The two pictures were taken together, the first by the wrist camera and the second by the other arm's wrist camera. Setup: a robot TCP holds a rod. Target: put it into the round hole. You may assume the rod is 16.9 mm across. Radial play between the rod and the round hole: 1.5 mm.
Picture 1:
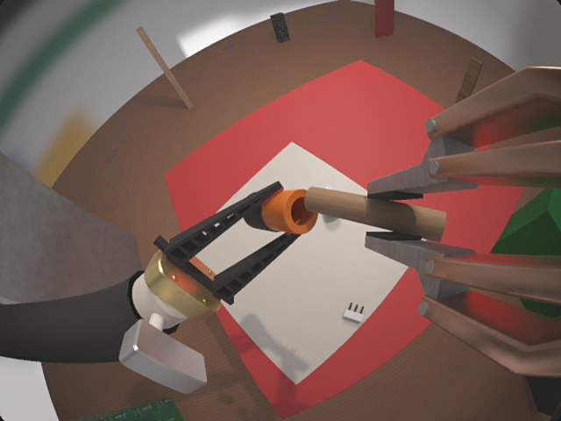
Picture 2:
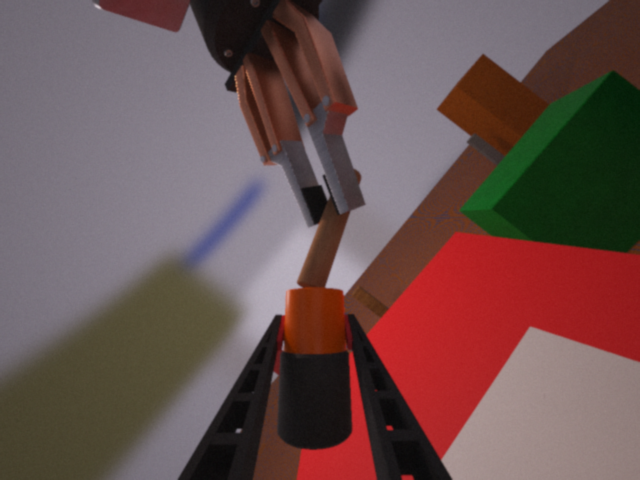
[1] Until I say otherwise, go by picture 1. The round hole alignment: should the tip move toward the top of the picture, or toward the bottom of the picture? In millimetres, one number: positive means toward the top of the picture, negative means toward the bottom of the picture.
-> -9
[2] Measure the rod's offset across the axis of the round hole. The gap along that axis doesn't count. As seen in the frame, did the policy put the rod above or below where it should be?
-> Above
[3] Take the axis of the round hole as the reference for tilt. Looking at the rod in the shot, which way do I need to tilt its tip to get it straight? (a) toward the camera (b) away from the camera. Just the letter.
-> b
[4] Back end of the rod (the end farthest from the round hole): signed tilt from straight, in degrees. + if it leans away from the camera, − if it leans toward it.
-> 17°
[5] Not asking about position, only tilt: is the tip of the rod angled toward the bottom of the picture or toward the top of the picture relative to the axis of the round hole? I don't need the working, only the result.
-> up
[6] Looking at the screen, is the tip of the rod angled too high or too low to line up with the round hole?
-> Too high
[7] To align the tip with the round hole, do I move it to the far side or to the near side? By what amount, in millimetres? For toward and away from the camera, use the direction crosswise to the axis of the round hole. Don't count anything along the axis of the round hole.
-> 5 mm to the near side
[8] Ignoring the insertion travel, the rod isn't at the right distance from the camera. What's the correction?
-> Bring it closer to the camera.
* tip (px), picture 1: (310, 198)
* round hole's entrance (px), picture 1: (302, 211)
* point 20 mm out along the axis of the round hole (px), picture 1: (323, 212)
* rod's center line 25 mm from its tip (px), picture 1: (344, 205)
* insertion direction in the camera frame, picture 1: [-0.57, -0.02, 0.82]
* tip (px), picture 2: (309, 288)
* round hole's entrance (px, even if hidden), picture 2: (314, 291)
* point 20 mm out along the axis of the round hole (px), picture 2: (314, 255)
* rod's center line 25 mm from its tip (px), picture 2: (323, 250)
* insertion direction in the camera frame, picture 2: [0.01, 0.95, -0.33]
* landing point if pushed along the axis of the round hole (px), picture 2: (309, 293)
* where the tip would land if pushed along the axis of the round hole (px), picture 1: (307, 198)
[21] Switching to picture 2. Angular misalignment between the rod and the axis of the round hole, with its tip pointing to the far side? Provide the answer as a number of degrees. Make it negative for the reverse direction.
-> -4
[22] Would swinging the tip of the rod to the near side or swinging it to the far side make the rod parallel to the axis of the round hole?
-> far side
